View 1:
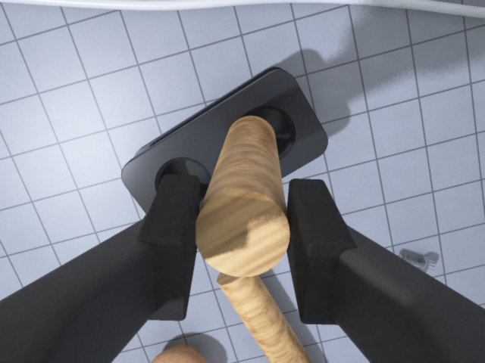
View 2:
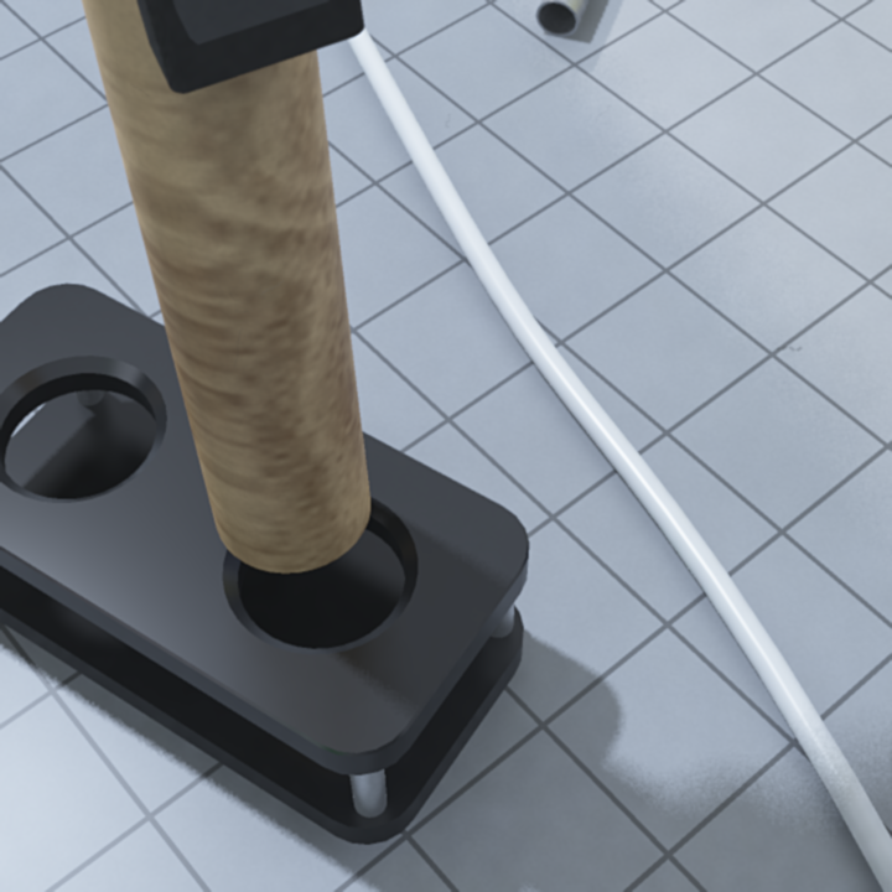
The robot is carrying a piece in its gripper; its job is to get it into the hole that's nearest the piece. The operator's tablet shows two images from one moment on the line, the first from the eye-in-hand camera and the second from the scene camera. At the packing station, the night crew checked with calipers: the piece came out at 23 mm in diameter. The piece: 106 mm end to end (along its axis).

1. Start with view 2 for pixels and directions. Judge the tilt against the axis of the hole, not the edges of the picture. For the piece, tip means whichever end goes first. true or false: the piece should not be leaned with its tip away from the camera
false

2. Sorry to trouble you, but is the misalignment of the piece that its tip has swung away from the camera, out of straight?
No

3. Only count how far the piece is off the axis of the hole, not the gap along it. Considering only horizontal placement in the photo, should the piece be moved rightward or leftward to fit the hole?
It should be moved rightward.

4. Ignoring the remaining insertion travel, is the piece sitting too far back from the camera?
Yes.

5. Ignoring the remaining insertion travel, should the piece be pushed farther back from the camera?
No.

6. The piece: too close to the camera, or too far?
Too far
